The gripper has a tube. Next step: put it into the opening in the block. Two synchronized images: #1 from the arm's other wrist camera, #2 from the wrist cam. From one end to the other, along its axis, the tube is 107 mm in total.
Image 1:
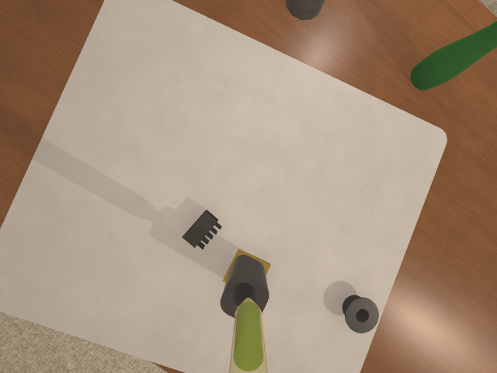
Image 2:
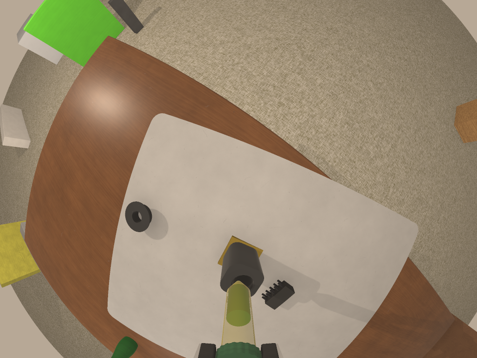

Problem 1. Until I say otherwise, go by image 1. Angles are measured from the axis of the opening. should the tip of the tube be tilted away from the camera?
yes

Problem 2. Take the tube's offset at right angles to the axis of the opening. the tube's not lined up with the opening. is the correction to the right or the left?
to the left

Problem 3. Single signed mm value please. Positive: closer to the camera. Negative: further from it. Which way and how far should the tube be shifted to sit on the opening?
3
